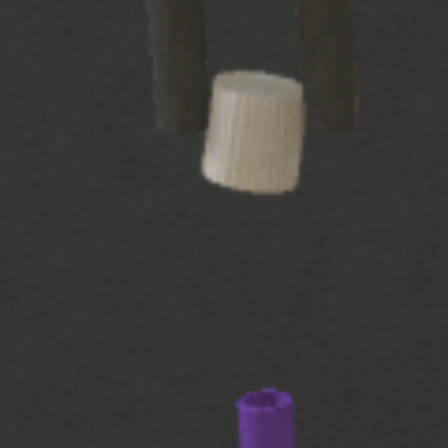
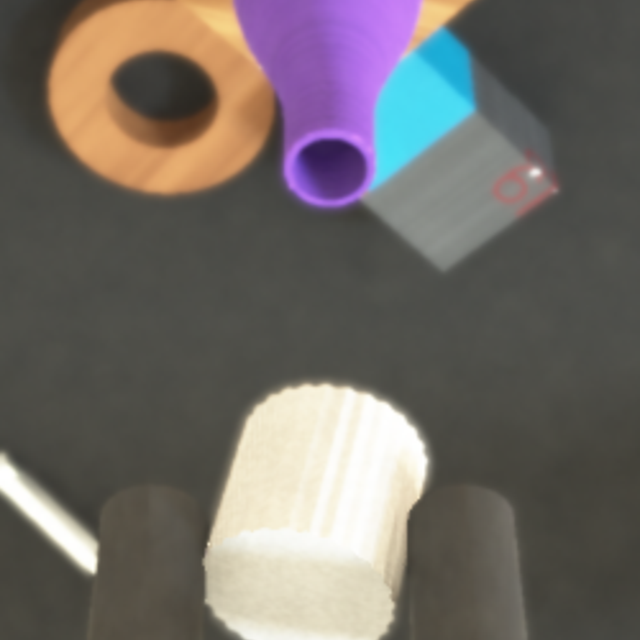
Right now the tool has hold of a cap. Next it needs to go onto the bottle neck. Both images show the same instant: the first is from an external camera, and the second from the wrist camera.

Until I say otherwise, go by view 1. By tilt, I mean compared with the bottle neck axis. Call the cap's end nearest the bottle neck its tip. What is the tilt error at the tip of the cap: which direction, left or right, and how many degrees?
Left, 11°
